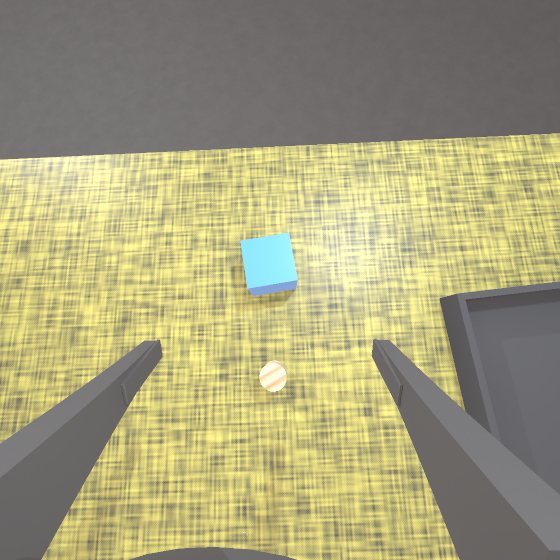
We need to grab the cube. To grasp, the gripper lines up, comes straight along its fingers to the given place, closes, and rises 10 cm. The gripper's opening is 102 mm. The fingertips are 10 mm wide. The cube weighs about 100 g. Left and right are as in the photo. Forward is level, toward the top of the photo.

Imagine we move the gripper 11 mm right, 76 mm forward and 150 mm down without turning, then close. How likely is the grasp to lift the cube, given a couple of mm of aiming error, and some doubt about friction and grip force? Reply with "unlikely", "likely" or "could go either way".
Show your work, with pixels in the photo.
Open fingertips: (239, 269) and (336, 268)
Their height above the table: 23 mm
Way in: clear.
The fingers overlap it by 32 mm from their tips.
Width at the pads: 51 mm
Once gripped, the pads press on it head-on.
Weight: about 100 g
Center of mass: (269, 266)
The pads can hold that.
Answer: likely
